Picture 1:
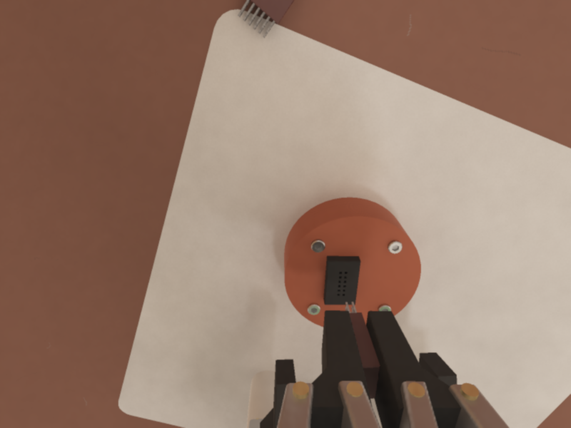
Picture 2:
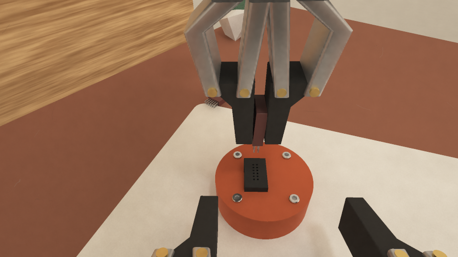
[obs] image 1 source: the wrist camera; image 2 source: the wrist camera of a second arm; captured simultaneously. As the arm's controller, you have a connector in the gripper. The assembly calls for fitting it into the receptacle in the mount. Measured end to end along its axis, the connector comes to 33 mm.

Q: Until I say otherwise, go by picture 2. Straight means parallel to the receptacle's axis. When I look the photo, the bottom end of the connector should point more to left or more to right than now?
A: right

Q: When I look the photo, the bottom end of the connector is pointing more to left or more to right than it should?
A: left

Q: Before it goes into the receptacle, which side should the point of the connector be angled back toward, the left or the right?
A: It should be angled back toward the right.

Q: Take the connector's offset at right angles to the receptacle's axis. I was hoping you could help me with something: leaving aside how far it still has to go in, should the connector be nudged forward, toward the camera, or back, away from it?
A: forward

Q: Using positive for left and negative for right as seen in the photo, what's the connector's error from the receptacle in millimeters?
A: +1.4 mm

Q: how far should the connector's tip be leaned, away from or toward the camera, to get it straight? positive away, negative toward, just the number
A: -2°

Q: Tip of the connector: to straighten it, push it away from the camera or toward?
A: Toward

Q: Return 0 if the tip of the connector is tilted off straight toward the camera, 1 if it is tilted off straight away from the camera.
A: 1
